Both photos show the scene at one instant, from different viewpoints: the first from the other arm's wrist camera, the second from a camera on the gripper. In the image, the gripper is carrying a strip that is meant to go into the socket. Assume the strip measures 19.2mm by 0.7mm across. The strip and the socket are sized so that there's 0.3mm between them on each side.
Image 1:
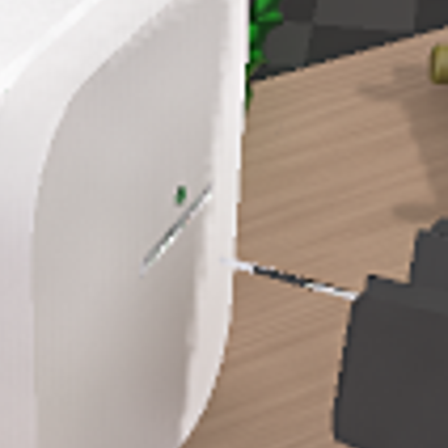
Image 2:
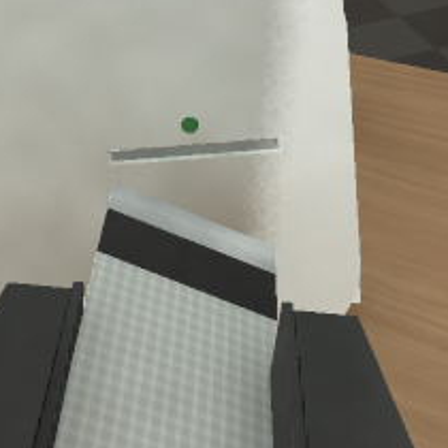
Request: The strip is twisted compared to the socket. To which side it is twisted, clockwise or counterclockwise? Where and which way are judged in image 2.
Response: Clockwise
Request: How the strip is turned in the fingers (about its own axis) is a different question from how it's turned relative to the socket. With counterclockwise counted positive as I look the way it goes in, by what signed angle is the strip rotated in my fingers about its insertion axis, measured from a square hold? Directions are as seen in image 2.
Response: -19°
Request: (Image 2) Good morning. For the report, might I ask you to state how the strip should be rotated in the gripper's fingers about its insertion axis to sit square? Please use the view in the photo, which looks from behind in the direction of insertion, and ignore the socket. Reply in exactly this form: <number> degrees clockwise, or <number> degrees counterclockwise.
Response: 19 degrees counterclockwise
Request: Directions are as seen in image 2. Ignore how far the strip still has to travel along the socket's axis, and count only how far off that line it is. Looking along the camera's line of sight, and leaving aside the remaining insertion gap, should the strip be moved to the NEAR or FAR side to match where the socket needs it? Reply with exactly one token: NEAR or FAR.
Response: NEAR
